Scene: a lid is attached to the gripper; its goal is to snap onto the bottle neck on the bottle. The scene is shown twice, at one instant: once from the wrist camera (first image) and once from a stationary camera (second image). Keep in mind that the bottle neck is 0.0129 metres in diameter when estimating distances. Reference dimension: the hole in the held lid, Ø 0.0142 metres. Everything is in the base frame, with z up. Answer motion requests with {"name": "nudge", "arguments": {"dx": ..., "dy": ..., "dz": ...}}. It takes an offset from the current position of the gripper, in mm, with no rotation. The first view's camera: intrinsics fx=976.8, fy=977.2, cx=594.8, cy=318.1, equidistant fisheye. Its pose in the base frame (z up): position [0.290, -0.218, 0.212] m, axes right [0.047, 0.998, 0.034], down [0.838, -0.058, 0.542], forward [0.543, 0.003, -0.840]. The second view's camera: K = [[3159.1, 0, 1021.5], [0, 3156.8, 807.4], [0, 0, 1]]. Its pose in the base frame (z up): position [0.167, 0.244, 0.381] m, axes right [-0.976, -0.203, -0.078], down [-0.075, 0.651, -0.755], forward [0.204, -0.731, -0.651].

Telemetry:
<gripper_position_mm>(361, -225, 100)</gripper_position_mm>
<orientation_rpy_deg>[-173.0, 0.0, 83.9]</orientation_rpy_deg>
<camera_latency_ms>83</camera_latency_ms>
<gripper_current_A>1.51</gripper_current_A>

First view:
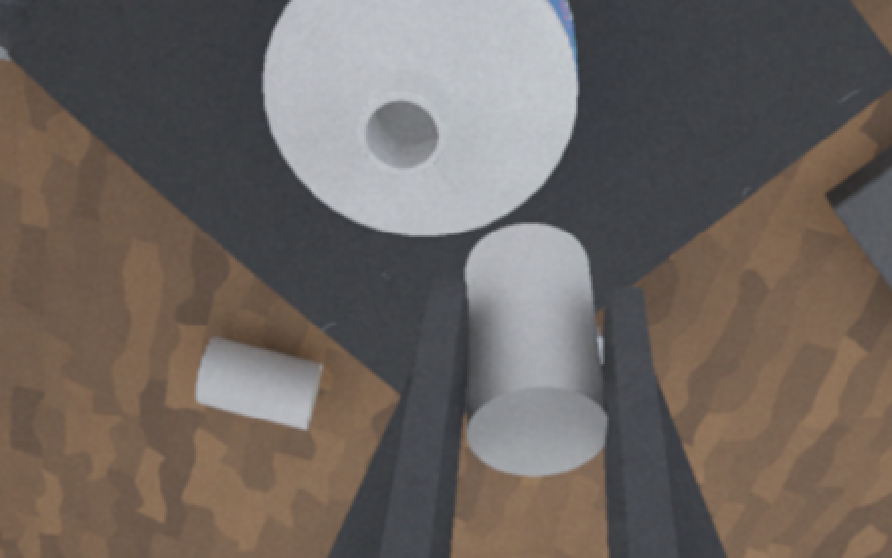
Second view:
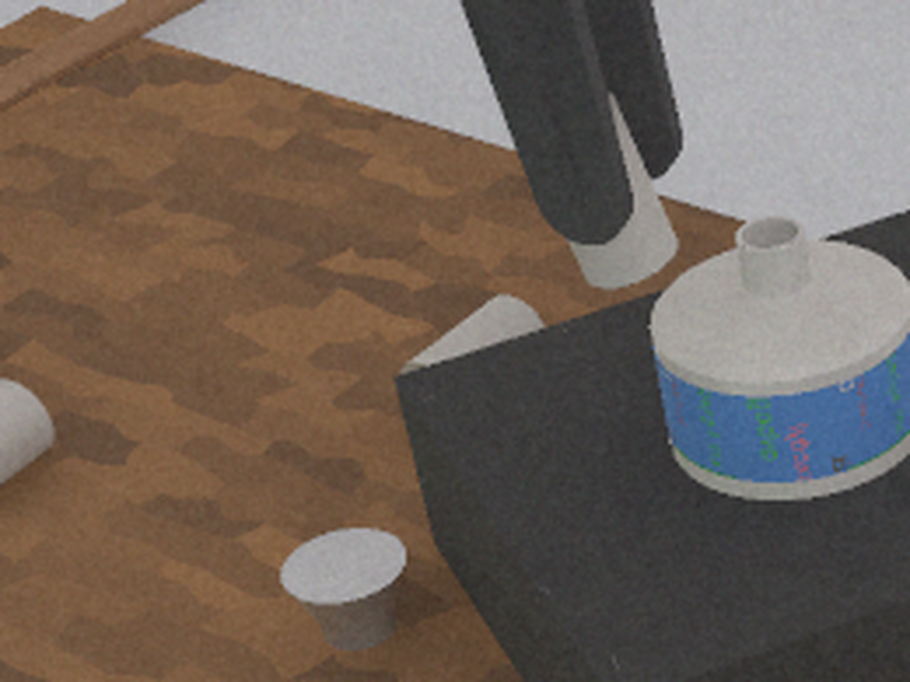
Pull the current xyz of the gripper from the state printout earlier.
(361, -225, 100)
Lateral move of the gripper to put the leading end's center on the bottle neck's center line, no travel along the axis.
{"name": "nudge", "arguments": {"dx": -21, "dy": -16, "dz": 0}}
